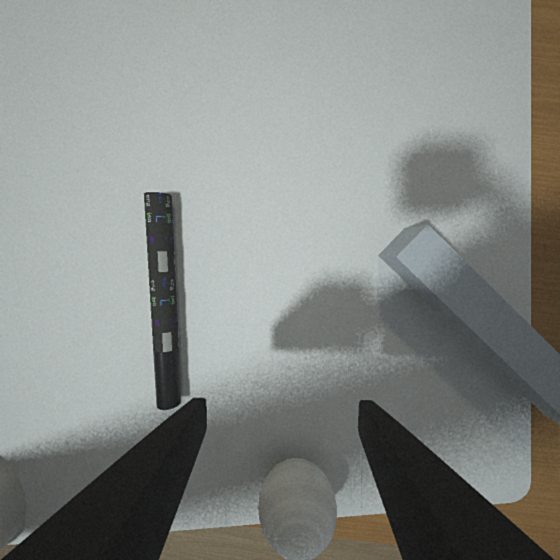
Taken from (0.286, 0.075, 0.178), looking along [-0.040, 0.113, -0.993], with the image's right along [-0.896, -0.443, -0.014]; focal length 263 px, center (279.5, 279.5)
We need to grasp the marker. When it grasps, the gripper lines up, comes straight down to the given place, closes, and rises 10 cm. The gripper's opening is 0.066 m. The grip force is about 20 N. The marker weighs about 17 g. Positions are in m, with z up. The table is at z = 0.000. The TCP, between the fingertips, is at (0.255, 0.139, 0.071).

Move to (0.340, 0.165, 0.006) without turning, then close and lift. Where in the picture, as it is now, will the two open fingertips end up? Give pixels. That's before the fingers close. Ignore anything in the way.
(105, 332) and (201, 334)

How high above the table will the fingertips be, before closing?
0.006 m

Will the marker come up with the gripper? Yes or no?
Yes

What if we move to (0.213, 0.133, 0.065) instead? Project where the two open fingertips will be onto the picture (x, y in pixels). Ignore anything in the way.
(297, 431) and (442, 434)

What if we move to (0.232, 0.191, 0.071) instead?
(206, 525) and (349, 529)

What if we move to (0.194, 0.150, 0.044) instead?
(313, 445) and (433, 447)

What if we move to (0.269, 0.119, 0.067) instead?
(200, 356) and (350, 358)

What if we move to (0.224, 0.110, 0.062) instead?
(299, 377) and (443, 379)

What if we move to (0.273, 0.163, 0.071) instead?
(148, 440) and (297, 443)

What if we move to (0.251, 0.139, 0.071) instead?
(214, 416) and (365, 418)

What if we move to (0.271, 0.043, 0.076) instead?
(270, 189) and (448, 189)
